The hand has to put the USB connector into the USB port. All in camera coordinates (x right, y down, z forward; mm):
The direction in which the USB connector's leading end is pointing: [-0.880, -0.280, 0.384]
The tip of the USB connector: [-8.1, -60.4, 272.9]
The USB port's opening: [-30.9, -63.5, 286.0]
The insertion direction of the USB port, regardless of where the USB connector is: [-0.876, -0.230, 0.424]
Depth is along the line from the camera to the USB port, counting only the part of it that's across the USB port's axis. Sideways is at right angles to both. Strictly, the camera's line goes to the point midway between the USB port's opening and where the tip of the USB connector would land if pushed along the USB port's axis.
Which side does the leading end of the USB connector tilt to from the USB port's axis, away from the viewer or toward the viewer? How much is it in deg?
2° toward
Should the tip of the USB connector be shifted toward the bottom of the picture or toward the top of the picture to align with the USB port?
Down
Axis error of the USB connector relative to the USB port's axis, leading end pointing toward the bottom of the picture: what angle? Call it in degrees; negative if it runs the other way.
-3
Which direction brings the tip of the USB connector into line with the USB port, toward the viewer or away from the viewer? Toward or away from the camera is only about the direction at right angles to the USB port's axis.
Away
